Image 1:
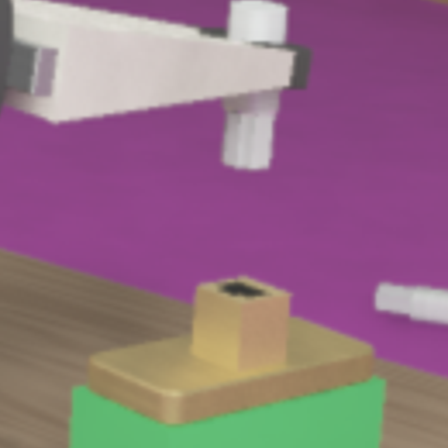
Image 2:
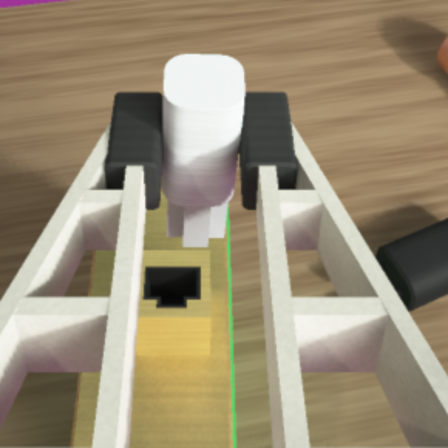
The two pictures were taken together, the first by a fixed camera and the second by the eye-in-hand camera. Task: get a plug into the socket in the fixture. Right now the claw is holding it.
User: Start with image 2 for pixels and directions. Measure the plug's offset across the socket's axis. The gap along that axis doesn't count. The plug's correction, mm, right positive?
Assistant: -6 mm
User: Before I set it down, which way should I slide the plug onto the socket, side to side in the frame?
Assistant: Left
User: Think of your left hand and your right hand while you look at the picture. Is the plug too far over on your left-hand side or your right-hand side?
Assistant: It's too far over on the right-hand side.
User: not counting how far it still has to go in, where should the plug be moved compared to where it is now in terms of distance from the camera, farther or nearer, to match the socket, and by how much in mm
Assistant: farther, 9 mm
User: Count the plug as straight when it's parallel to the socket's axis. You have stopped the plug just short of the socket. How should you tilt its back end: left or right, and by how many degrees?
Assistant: Left, 2°
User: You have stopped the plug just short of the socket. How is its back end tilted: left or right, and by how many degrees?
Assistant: Right, 2°
